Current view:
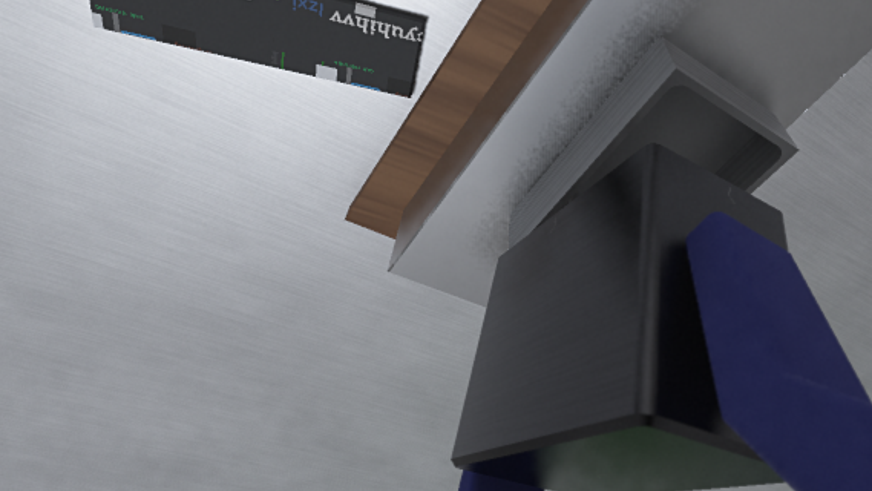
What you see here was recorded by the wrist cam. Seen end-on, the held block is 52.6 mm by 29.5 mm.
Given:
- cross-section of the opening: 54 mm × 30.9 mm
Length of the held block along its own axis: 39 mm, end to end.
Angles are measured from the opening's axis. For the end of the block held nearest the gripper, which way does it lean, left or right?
left
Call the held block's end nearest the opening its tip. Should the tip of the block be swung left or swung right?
It should be swung left.
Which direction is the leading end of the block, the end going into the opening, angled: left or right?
right
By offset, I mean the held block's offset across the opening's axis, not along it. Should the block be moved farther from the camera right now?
Yes
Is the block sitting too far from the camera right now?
No
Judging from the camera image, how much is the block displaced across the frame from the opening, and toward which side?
5.9 mm toward the left
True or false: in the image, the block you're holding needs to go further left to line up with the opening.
False
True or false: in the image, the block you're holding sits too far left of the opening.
True
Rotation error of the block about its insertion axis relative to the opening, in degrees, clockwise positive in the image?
-2
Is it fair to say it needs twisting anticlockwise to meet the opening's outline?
No
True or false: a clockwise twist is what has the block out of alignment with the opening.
False
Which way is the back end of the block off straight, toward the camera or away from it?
Away from the camera, by 12°.
